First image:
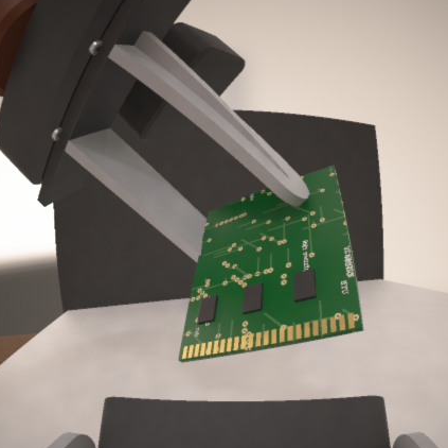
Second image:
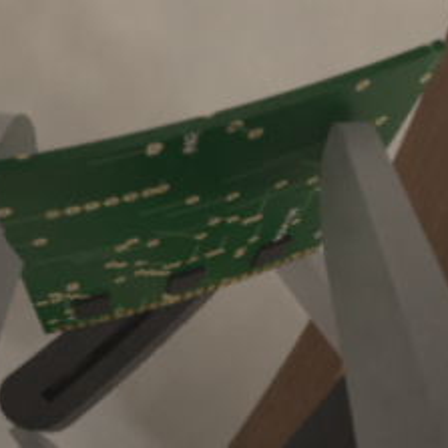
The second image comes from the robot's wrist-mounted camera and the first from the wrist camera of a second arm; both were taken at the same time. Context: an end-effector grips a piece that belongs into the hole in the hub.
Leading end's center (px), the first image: (259, 349)
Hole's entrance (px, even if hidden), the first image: (234, 407)
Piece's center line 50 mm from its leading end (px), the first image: (267, 206)
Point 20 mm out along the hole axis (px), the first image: (236, 330)
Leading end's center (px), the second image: (186, 294)
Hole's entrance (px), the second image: (142, 315)
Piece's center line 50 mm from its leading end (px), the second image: (233, 157)
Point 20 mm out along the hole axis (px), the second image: (141, 291)
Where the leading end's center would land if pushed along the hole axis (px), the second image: (182, 309)
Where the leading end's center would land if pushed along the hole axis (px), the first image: (260, 401)
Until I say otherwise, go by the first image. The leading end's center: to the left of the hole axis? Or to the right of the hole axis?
Right
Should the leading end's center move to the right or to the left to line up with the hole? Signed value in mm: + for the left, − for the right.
6
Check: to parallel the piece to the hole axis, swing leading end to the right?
Yes
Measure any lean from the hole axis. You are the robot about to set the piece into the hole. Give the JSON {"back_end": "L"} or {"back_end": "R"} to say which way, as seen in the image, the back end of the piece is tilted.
{"back_end": "R"}
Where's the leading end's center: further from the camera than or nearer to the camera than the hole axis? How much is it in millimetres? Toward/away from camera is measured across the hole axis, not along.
Nearer, 5 mm
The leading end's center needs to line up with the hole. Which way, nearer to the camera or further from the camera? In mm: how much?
Further, 5 mm
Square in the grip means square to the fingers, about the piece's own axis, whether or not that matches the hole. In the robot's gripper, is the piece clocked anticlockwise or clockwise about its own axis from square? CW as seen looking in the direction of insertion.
Anticlockwise
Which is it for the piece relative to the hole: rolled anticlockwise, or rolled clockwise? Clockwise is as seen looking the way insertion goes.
Clockwise
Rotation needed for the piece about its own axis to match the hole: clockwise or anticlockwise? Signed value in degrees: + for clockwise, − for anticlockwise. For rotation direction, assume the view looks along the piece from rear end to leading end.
-27.3
